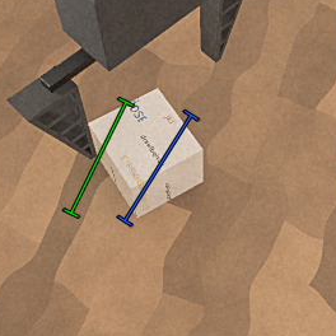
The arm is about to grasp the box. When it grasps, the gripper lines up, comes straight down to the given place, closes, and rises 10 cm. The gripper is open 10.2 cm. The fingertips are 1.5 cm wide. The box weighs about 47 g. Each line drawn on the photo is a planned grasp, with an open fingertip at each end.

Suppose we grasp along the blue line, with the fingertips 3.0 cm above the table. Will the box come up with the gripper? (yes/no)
yes
